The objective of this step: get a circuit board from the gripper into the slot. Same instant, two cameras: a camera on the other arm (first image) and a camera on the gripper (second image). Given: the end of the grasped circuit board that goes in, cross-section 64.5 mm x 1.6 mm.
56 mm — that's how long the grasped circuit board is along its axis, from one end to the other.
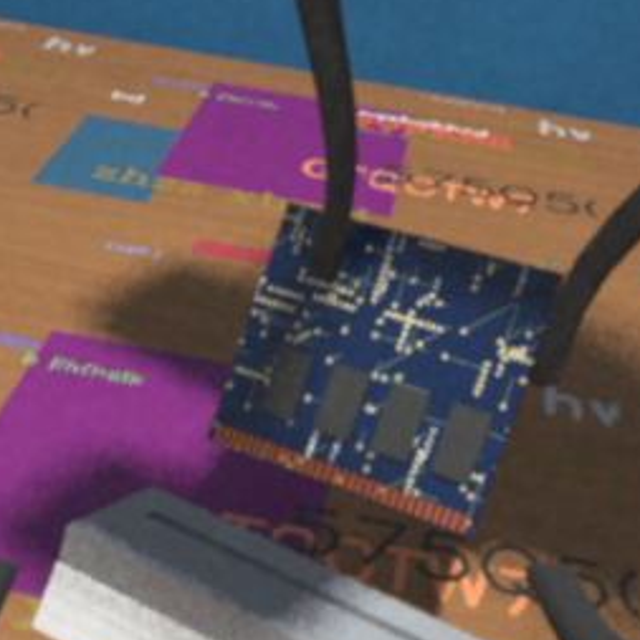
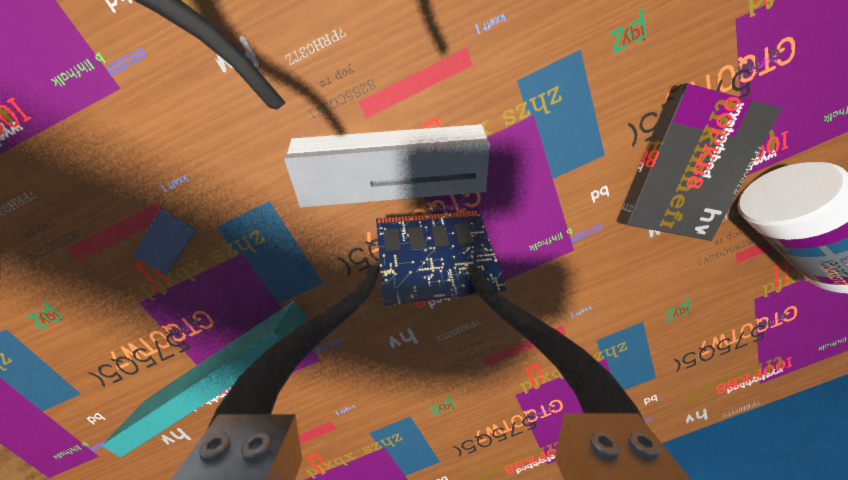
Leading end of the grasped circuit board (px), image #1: (332, 485)
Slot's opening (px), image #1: (283, 576)
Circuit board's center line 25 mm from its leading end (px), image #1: (371, 374)
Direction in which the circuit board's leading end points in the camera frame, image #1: [-0.33, 0.94, 0.05]
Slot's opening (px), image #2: (423, 179)
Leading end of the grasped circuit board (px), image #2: (428, 215)
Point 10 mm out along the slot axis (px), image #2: (425, 186)
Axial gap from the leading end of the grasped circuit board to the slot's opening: 16.1 mm
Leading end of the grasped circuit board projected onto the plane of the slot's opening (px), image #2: (426, 202)
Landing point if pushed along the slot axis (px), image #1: (312, 551)
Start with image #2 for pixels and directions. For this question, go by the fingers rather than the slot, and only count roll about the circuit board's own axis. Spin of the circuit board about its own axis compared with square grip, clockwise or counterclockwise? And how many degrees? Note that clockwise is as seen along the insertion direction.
2.8° clockwise
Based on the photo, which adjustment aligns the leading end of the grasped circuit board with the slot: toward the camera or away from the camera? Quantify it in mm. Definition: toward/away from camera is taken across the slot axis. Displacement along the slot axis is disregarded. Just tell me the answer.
16.2 mm toward
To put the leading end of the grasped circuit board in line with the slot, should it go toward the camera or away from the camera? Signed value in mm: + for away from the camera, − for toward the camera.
-16.2
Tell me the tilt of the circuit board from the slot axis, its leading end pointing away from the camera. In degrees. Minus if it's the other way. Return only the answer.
-19.2
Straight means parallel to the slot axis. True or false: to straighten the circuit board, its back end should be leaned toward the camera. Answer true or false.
true
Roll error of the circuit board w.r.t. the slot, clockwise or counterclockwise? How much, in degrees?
4.4° clockwise
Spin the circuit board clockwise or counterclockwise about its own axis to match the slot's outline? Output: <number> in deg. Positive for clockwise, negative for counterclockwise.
-4.4
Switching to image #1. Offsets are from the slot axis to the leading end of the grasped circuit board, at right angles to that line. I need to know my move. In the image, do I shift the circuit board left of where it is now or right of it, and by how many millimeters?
Left of it, 4.5 mm
